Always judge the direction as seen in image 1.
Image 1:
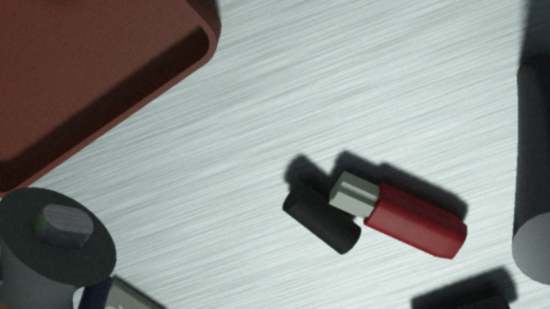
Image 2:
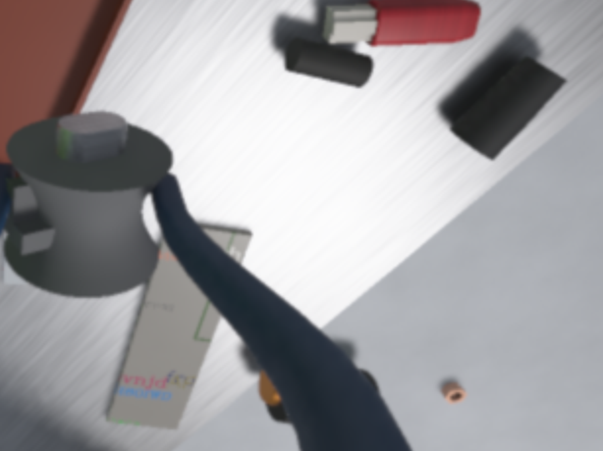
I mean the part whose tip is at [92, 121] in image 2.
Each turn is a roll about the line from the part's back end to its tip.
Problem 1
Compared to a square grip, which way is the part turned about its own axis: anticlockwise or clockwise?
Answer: Anticlockwise
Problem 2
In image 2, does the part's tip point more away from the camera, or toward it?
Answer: Toward
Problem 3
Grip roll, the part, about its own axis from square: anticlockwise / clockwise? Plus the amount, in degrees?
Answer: Anticlockwise, 28 degrees
